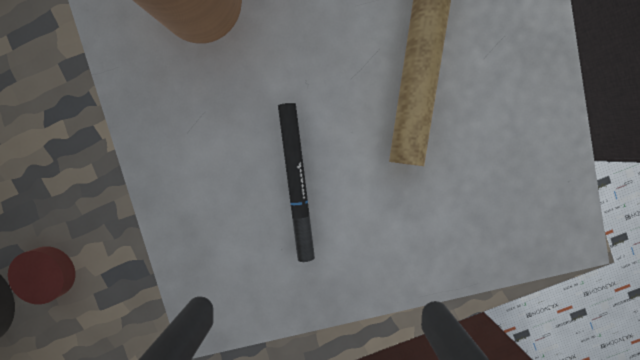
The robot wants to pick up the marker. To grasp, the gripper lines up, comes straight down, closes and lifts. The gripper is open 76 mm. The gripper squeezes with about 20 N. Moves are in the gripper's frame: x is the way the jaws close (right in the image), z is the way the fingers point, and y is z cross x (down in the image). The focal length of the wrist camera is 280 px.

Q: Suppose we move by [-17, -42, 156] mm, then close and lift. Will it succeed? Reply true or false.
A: true

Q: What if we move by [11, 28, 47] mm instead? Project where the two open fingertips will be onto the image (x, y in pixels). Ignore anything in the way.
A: [268, 312] and [407, 315]

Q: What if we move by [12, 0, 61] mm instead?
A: [274, 253] and [403, 256]

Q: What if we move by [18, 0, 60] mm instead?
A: [284, 254] and [413, 256]

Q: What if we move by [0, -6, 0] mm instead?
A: [215, 297] and [420, 301]

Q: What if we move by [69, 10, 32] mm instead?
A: [381, 296] and [537, 299]

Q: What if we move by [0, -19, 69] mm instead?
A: [257, 217] and [381, 220]
